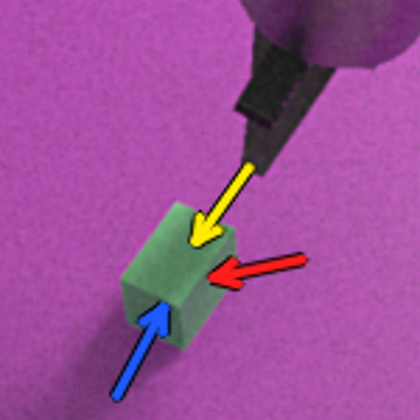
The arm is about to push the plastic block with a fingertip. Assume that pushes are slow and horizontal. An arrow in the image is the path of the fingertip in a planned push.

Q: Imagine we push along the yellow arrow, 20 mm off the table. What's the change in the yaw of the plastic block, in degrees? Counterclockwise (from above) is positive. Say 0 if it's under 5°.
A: 0

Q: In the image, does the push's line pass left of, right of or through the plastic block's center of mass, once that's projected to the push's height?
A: Through it

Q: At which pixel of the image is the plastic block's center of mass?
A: (180, 276)

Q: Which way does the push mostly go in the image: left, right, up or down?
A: down

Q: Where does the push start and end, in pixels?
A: From (249, 167) to (196, 241)
